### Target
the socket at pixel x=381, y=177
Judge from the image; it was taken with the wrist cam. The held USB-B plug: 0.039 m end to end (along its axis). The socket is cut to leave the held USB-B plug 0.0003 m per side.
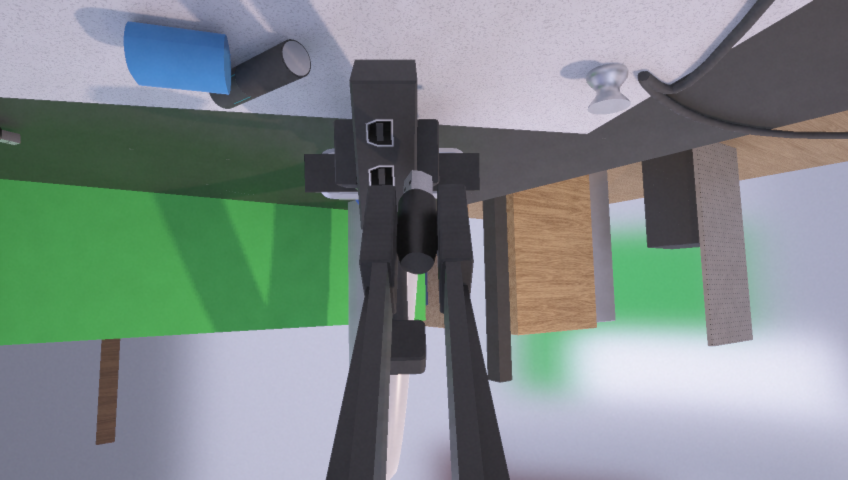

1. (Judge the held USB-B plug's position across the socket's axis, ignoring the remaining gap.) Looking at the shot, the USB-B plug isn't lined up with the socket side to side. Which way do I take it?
Left
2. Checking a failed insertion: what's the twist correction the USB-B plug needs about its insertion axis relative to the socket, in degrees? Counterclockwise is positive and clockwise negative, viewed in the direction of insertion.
29.5°
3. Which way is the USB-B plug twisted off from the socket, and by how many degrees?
Clockwise, 29.5°
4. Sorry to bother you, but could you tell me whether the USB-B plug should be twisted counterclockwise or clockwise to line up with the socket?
Counterclockwise
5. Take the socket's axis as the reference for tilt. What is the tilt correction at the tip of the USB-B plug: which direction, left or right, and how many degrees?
Left, 1.6°
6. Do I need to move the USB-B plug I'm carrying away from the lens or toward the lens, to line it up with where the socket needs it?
I need to move it away from the lens.
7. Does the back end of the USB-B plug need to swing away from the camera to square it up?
No
